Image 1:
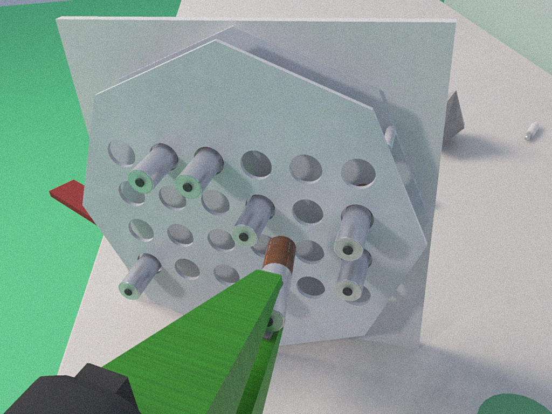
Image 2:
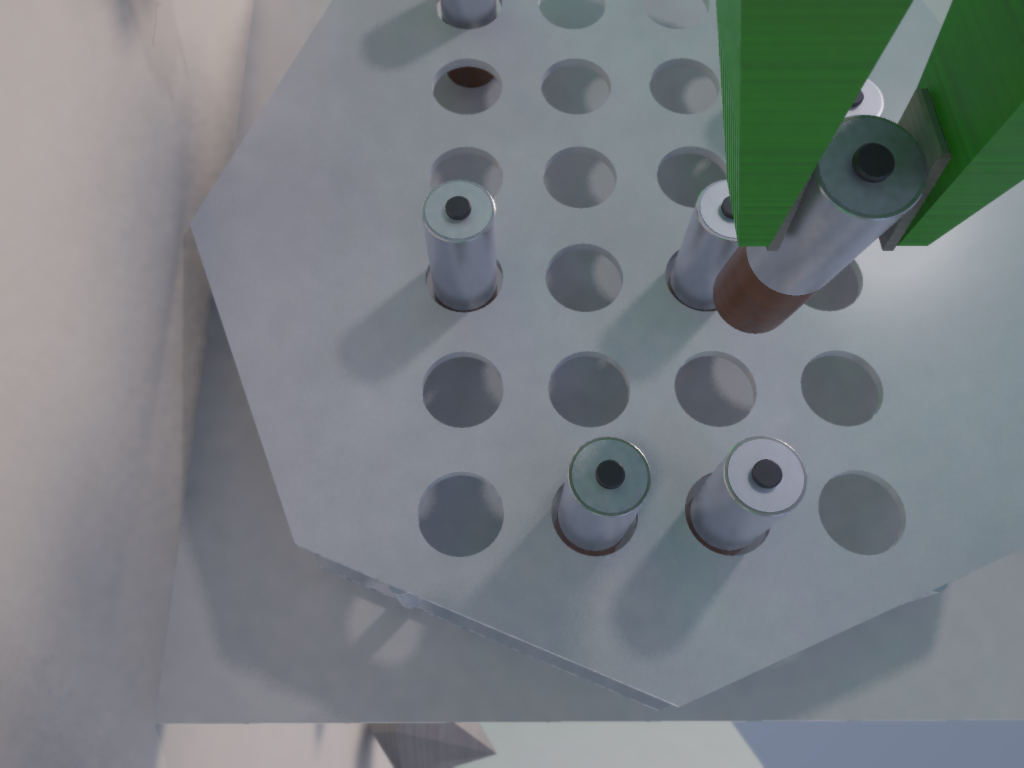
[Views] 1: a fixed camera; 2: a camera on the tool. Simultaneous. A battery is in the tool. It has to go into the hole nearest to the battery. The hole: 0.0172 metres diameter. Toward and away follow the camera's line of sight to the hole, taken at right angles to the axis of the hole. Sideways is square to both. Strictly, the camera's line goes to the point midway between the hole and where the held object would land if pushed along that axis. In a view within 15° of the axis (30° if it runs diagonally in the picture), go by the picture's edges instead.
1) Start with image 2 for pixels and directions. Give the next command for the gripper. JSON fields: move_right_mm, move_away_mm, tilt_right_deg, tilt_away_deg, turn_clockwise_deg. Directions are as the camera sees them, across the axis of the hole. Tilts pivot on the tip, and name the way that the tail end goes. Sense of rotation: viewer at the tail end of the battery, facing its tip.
{"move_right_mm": 2.9, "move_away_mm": -4.4, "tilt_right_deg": -6, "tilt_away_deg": 7, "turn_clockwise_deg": 0}
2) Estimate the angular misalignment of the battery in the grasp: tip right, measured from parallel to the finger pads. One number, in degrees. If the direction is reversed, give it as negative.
-1
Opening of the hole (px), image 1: (307, 213)
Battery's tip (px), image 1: (281, 247)
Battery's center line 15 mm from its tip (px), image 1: (278, 266)
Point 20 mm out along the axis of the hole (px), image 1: (298, 235)
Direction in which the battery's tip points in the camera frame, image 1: [0.13, -0.54, 0.83]
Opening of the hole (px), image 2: (715, 388)
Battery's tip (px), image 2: (751, 296)
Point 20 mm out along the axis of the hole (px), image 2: (739, 348)
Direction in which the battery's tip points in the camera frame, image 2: [-0.02, 0.22, 0.97]
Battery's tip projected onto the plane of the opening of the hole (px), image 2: (713, 365)
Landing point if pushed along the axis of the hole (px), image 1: (297, 212)
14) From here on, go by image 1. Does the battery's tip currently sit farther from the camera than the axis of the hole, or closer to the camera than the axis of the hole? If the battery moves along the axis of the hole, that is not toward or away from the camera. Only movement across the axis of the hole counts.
Farther
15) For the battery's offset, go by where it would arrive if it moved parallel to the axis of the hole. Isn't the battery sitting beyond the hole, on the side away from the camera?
Yes
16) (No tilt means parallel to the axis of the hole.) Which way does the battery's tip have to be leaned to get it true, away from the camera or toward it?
Toward
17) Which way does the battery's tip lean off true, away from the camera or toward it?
Away
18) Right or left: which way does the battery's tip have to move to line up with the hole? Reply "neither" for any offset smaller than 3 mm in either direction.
Right
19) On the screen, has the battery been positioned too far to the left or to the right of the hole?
It has been positioned too far to the left.
